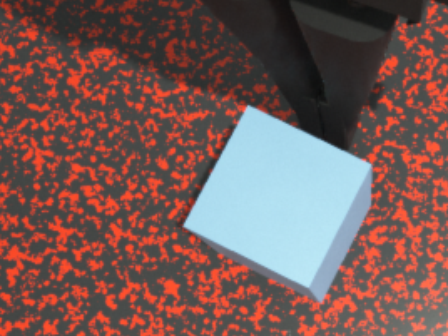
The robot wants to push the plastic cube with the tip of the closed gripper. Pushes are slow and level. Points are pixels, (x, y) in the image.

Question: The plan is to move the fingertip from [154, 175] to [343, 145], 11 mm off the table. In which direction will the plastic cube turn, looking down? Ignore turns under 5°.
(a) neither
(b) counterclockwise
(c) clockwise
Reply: c
